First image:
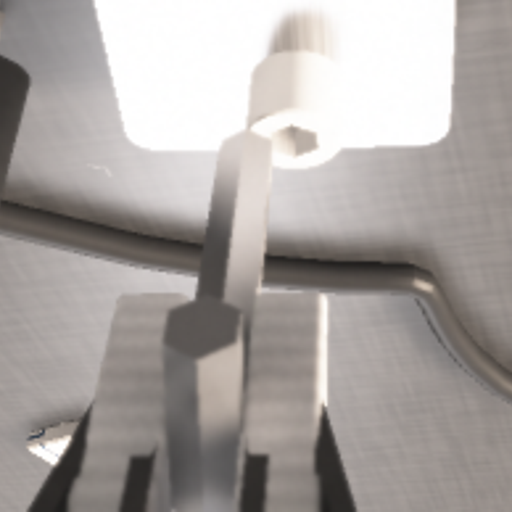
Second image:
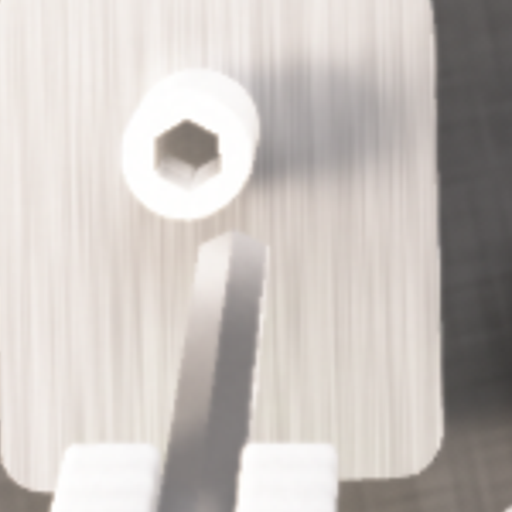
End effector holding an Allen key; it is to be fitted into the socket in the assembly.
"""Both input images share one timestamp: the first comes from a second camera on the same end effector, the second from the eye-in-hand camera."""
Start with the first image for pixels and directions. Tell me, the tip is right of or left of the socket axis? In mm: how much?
Left, 6.5 mm
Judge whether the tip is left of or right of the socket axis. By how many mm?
Left, 6.5 mm
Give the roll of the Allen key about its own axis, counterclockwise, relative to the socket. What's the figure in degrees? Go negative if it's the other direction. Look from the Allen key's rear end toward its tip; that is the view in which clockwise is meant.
-2
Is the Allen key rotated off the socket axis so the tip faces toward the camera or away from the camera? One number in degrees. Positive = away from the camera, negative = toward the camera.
19
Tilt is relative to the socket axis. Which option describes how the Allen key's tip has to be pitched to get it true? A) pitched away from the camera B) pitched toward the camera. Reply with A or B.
B
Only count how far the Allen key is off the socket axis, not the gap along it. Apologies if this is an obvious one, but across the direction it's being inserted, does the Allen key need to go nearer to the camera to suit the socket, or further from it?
further
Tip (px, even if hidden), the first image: x=247, y=149
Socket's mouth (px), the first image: x=293, y=141
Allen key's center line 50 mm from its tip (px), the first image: x=206, y=471
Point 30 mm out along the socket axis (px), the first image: x=282, y=344
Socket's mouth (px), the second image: x=187, y=155
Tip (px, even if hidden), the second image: x=234, y=258
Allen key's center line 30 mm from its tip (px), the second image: x=206, y=474
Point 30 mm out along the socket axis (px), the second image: x=152, y=242
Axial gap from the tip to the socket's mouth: 7.4 mm
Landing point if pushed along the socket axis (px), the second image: x=239, y=236
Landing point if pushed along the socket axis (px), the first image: x=251, y=104
